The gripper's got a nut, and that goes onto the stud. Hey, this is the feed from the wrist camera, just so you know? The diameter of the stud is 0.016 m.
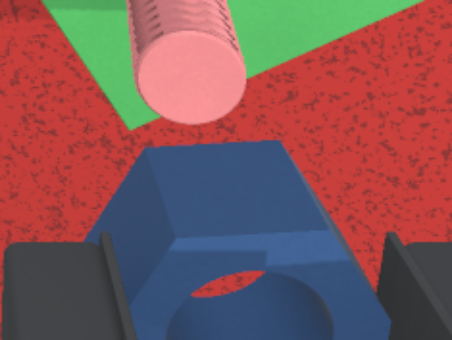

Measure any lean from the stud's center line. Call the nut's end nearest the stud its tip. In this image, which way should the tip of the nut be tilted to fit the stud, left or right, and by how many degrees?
Right, 9 degrees
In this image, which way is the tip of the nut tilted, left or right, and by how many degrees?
Left, 9 degrees
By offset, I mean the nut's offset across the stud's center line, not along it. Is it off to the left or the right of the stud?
left
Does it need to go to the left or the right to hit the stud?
right
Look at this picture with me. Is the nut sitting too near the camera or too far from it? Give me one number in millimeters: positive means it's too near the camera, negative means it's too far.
-0.8 mm
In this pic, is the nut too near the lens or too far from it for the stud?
Too far
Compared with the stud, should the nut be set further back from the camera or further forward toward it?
Further forward
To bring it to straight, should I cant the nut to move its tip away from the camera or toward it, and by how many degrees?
Tip away from the camera, 2°
